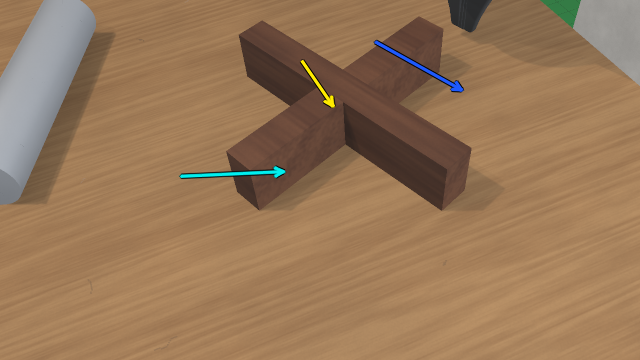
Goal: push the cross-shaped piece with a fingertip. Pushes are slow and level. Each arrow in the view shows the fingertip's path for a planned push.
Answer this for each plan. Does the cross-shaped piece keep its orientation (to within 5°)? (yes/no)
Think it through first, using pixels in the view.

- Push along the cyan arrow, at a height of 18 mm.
Center of mass: [344, 107]
Path: [181, 176] to [283, 171]
Looking along the push, its line passes 44 mm right of the center of mass.
Pushing on the right turns it counterclockwise.
Answer: no
